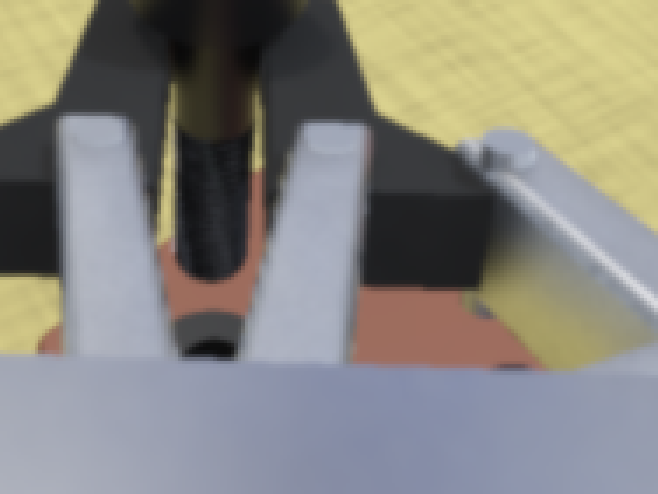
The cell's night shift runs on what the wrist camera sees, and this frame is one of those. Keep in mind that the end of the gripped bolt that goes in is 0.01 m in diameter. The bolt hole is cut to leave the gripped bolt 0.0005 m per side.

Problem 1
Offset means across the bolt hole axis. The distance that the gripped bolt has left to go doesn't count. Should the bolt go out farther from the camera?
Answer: Yes
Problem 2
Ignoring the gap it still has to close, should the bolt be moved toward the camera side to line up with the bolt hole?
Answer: No
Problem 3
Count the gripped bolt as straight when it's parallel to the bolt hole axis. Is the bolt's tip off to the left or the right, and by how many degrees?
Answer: The right, 3°
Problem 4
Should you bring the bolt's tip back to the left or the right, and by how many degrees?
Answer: The left, 3°
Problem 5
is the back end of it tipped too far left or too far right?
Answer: left
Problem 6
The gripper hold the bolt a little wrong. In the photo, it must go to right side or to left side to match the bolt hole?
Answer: Right side
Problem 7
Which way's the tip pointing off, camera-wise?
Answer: Away from the camera.
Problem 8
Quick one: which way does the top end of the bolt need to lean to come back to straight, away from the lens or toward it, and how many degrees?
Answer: Away from the lens, 4°
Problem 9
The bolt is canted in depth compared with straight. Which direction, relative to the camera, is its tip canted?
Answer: Away from the camera
